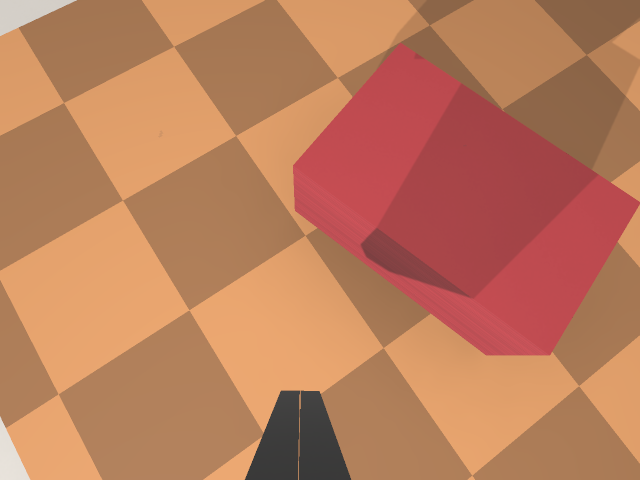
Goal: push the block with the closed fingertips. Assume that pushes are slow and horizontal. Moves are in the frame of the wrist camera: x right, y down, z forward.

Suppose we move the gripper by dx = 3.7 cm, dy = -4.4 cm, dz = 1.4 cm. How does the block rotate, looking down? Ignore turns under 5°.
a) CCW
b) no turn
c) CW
b

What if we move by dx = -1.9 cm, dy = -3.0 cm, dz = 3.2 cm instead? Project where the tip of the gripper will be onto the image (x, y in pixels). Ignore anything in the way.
[246, 271]

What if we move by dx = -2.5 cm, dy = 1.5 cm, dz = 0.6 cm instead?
[205, 452]

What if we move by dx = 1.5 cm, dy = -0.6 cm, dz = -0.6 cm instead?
[364, 386]

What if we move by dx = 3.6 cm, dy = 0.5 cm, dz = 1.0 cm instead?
[436, 407]

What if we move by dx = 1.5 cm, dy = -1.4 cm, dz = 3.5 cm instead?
[349, 321]
